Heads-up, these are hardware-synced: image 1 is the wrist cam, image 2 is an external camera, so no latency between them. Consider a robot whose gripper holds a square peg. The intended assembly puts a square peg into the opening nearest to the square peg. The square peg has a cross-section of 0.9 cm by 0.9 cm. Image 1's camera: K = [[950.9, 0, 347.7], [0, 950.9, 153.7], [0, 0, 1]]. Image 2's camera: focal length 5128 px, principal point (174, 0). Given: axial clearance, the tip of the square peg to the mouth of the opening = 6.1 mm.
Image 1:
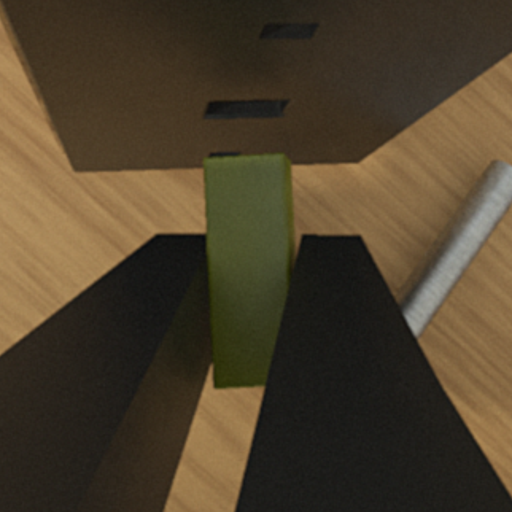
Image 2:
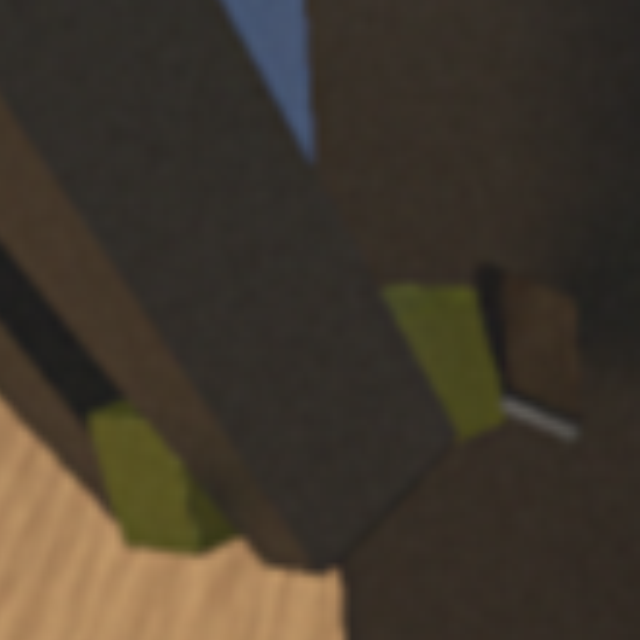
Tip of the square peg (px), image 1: (248, 158)
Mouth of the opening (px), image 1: (248, 109)
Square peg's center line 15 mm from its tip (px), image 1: (254, 291)
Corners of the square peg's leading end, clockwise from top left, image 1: (201, 157), (284, 152), (291, 159), (215, 164)
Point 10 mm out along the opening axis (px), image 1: (252, 194)
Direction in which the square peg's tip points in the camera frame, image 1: [-0.06, -0.99, 0.10]
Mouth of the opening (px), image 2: (527, 349)
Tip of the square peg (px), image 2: (450, 352)
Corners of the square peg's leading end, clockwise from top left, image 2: (392, 284), (474, 288), (509, 421), (426, 414)
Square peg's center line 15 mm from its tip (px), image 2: (269, 431)
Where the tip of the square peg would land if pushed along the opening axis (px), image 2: (521, 326)
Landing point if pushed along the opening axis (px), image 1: (245, 106)

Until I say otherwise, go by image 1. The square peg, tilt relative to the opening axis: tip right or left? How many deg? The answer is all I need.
0°

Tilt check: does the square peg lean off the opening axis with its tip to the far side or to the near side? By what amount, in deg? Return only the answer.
3° to the near side

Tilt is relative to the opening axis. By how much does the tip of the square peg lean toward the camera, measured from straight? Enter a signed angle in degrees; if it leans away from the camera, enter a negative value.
3°

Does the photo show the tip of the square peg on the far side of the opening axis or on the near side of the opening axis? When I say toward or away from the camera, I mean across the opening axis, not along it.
Near side

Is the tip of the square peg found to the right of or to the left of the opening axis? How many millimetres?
0 mm

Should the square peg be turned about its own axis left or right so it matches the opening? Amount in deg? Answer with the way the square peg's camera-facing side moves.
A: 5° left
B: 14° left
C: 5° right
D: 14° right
D

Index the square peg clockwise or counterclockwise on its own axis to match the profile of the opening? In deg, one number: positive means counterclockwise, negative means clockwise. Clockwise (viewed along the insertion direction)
-14
